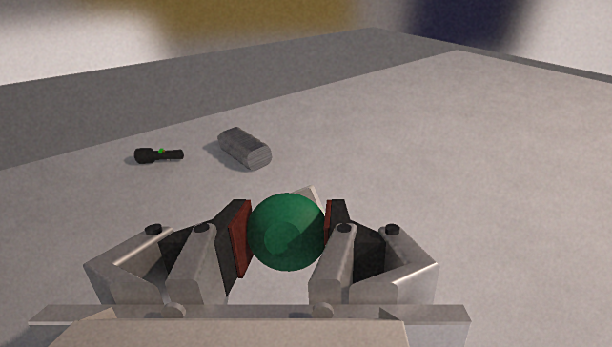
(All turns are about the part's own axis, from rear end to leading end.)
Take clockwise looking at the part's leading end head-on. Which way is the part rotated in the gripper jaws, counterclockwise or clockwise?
Clockwise
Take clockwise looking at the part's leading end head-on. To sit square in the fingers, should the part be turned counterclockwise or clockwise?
Counterclockwise
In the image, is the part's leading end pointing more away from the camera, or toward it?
Away
